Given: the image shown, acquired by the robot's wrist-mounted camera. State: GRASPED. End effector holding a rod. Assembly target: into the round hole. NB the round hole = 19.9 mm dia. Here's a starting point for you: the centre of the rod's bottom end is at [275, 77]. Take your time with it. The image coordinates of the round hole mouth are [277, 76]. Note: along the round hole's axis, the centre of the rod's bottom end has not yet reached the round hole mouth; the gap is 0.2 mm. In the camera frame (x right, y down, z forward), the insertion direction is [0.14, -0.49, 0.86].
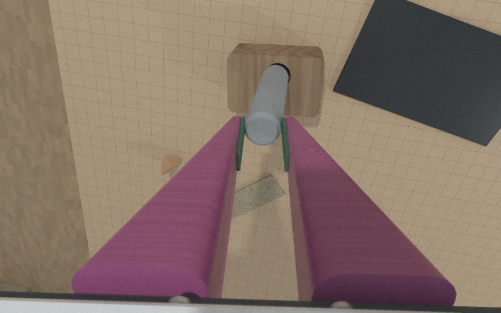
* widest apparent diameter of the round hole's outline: 26 px
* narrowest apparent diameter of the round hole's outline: 26 px
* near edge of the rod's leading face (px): [277, 67]
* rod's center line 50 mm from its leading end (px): [269, 100]
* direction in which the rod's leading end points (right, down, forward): [0.14, -0.49, 0.86]
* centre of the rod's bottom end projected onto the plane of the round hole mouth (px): [275, 77]
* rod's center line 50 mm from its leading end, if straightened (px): [269, 100]
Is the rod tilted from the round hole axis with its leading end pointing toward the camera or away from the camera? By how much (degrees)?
0.0 degrees
